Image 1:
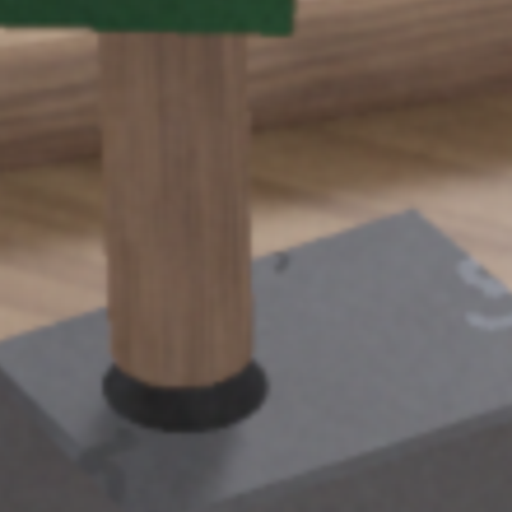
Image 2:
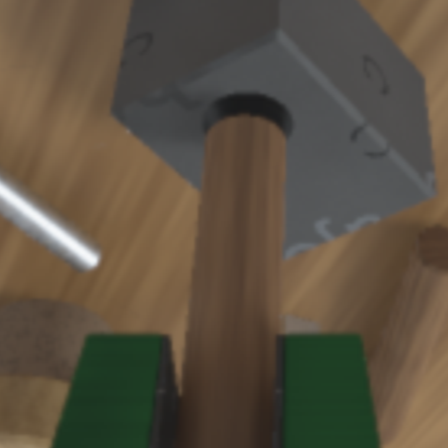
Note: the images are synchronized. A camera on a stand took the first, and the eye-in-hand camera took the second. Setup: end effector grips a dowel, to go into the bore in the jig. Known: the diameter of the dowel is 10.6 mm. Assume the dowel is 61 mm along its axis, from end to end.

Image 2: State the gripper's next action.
It's lined up and straight, so slide it straight in.
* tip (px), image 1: [181, 353]
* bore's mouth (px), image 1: [185, 386]
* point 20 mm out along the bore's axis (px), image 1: [178, 157]
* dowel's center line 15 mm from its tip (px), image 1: [176, 181]
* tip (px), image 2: [245, 139]
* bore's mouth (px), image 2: [247, 124]
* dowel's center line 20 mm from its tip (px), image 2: [237, 268]
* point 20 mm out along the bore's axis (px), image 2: [239, 248]
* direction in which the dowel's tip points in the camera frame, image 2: [0.00, -0.62, 0.78]
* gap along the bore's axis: 3.0 mm
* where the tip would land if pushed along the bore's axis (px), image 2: [247, 123]
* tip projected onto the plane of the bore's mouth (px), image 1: [182, 386]
